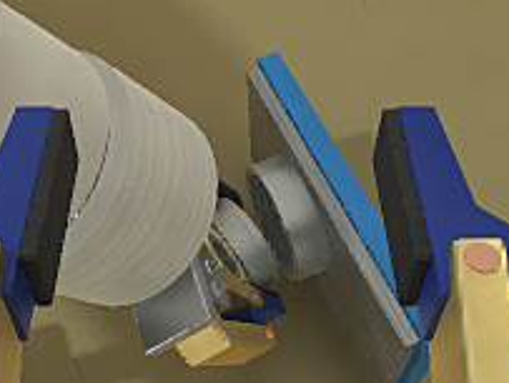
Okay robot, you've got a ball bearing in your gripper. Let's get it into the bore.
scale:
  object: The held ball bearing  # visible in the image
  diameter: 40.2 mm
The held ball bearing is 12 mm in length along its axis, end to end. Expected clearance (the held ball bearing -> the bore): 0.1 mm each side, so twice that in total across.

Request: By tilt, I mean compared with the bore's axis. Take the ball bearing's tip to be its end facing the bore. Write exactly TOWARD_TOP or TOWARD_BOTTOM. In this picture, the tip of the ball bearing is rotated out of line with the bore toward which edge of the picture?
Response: TOWARD_TOP
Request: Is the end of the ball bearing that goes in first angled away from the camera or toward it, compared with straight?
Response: away
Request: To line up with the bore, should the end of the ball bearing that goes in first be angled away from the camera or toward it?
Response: toward
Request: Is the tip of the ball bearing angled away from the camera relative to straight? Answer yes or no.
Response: yes
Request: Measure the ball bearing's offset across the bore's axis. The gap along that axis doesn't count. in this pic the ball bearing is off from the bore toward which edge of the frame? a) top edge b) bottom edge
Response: b
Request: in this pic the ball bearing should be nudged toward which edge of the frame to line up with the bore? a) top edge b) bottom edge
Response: a
